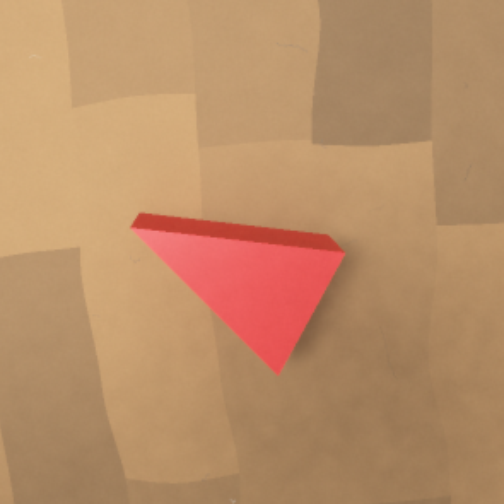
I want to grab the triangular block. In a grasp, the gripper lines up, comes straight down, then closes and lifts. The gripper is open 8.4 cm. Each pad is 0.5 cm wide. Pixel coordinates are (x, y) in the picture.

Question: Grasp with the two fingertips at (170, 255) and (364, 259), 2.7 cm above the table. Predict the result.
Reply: A finger hits the triangular block on the way in.
